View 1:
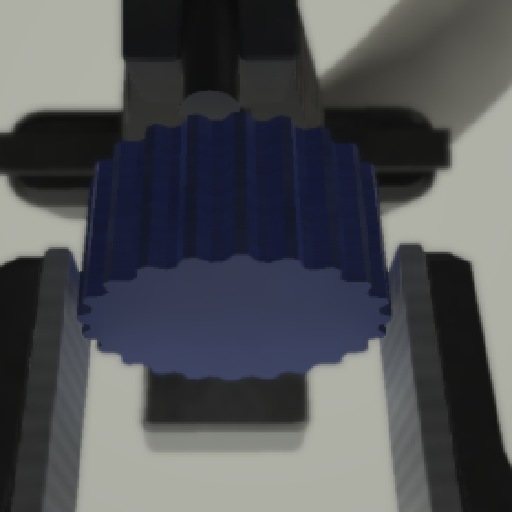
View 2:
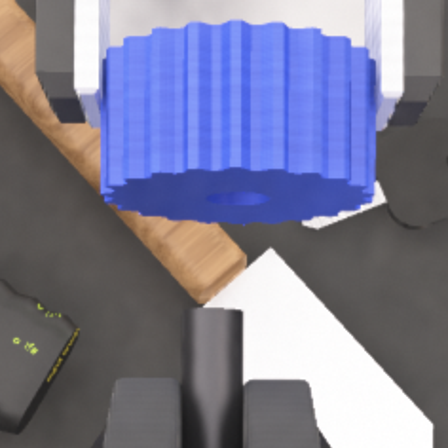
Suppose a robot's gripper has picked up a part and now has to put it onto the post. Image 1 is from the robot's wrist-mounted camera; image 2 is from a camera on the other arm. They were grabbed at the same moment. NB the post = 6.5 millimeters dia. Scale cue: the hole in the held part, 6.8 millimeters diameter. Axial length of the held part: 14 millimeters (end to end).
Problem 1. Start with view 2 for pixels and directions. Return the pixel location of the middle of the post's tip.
(212, 311)

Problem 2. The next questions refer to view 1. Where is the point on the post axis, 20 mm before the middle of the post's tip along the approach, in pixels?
(208, 275)

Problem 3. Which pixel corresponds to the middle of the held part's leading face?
(234, 197)

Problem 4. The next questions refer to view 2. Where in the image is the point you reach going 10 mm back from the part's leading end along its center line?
(238, 103)

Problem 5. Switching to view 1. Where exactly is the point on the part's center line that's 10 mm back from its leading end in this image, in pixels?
(235, 288)

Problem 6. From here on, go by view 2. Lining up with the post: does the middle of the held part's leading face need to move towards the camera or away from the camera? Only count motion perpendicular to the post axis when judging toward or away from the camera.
towards

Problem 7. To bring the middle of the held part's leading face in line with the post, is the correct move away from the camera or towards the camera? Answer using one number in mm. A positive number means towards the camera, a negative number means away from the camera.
1

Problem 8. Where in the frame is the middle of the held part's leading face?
(238, 198)

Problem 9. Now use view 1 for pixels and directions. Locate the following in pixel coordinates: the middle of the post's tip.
(210, 109)

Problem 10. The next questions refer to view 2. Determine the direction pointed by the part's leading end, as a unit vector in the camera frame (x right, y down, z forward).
[0.00, 1.00, -0.01]

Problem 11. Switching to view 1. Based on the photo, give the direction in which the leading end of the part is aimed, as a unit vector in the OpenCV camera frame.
[-0.02, -0.84, 0.55]

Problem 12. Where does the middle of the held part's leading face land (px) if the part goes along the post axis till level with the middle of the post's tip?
(233, 102)

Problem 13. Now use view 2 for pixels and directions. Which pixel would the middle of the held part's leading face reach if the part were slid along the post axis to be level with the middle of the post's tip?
(237, 312)
